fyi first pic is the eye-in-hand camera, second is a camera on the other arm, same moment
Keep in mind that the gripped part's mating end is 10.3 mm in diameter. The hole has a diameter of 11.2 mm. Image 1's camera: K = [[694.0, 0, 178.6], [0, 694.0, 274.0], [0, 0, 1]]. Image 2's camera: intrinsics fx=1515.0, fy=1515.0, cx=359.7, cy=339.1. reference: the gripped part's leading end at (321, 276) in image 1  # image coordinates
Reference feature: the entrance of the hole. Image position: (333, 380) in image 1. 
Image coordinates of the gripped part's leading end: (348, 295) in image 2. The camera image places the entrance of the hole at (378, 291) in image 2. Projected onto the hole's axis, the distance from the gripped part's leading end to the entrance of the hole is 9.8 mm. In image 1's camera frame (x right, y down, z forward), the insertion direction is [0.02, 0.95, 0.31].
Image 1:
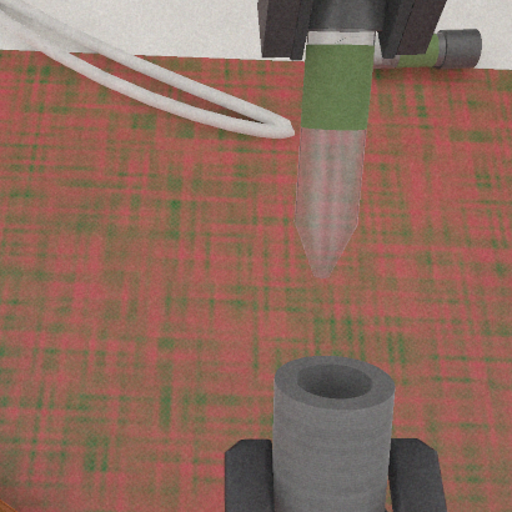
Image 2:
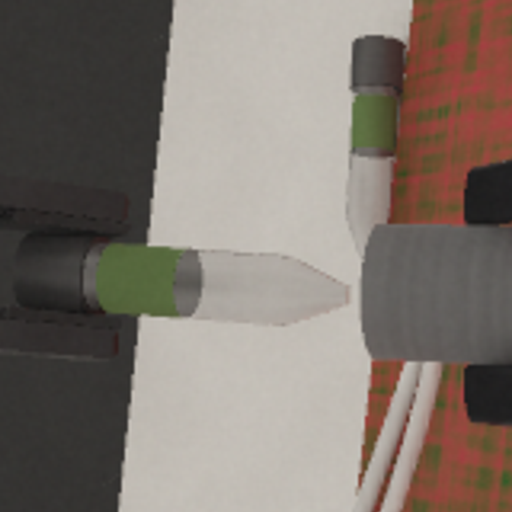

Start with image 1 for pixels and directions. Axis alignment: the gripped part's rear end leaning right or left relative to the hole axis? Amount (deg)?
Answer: right, 1.9°
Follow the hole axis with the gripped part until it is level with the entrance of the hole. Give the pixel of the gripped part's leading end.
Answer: (318, 329)
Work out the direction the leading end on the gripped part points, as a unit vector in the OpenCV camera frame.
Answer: [-0.02, 0.96, 0.29]
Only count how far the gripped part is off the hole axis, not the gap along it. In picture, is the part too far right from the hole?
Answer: No
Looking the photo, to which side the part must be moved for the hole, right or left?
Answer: Right
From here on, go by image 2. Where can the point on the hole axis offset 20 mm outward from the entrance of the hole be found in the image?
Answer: (232, 286)
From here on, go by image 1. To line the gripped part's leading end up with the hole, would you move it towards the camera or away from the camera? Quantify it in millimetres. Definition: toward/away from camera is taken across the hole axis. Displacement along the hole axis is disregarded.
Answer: towards, 19 mm
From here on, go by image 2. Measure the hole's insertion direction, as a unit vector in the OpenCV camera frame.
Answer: [0.96, 0.04, -0.28]
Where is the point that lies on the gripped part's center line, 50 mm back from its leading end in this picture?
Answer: (37, 272)
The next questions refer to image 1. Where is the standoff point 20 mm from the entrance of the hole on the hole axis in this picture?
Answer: (340, 250)
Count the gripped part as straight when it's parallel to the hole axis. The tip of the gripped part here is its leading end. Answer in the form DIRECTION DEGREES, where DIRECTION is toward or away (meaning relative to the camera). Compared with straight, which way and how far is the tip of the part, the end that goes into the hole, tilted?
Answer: toward 2.0
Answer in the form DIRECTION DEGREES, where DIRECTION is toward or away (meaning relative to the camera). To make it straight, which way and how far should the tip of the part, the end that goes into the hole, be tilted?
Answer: away 2.0
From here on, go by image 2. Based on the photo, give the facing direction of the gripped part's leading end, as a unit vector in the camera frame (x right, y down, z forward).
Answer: [0.95, 0.08, -0.31]
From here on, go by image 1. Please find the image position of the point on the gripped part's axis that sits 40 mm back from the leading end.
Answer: (341, 26)
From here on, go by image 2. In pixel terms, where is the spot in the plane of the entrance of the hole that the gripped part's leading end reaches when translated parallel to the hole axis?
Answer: (415, 297)
